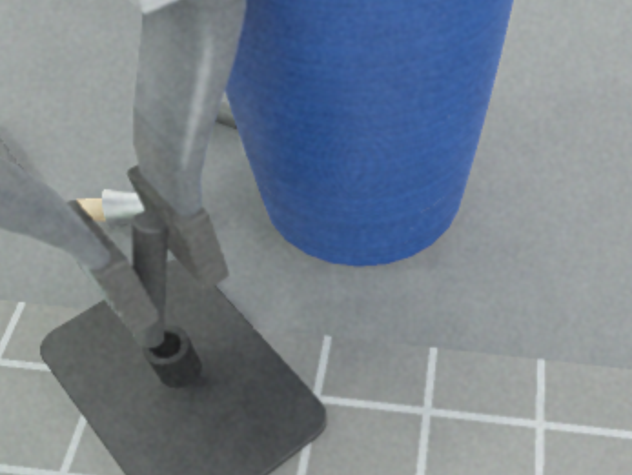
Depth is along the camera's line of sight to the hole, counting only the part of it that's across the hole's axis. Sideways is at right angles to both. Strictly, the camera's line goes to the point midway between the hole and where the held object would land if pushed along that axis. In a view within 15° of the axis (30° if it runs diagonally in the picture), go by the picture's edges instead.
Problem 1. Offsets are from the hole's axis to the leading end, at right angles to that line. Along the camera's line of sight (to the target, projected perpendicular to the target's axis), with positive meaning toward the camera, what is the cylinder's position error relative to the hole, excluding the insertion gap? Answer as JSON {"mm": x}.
{"mm": -2.0}

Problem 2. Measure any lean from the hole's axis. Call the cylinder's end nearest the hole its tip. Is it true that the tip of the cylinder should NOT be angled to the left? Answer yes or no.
yes

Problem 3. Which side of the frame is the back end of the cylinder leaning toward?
Right

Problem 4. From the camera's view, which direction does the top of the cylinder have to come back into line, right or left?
Left

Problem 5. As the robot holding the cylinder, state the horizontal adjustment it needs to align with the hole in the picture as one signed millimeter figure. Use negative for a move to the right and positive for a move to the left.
-2.5 mm

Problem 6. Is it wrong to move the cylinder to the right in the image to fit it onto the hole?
No

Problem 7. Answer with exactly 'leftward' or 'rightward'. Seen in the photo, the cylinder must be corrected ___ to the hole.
rightward
